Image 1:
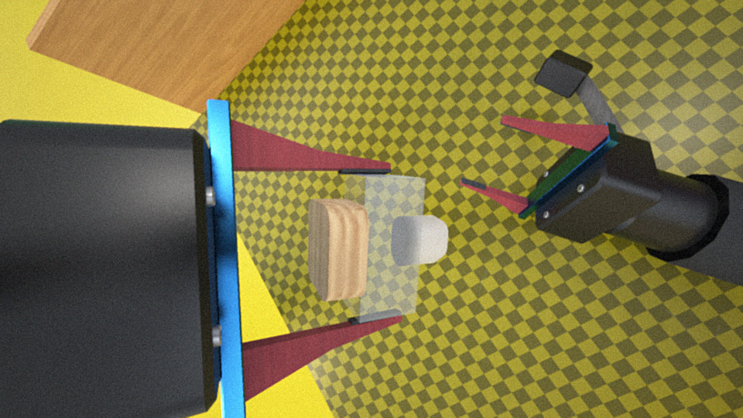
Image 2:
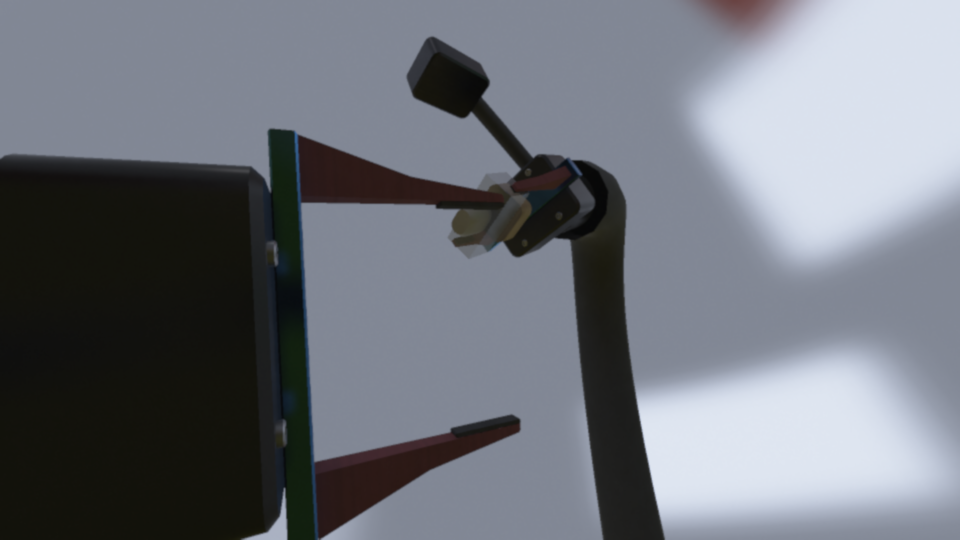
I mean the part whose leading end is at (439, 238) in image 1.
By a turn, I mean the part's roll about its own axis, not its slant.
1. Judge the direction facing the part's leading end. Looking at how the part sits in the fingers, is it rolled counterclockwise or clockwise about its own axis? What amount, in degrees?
Counterclockwise, 13°
